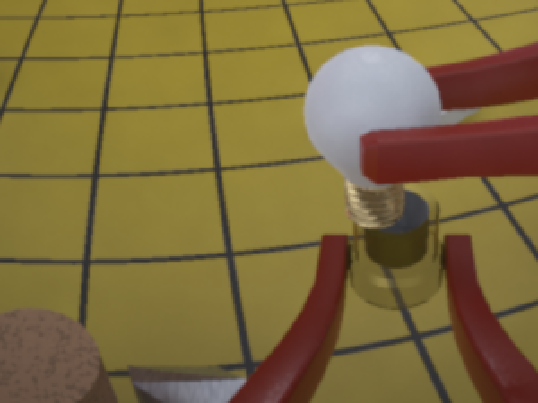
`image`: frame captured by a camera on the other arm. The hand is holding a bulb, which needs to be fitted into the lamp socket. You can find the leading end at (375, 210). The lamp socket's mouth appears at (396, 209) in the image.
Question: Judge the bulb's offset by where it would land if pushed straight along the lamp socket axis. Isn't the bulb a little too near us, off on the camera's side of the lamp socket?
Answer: Yes
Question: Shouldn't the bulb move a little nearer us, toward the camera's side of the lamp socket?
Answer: No
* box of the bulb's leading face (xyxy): [346, 191, 403, 229]
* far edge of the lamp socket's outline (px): (395, 188)
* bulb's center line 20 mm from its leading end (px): (373, 139)
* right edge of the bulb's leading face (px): (403, 209)
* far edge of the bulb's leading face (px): (375, 191)
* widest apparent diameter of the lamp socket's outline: 66 px
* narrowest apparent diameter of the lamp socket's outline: 44 px
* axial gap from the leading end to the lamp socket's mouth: 1.0 mm
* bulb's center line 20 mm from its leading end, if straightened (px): (373, 139)
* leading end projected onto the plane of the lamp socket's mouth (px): (375, 213)
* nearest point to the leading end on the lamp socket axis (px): (396, 206)
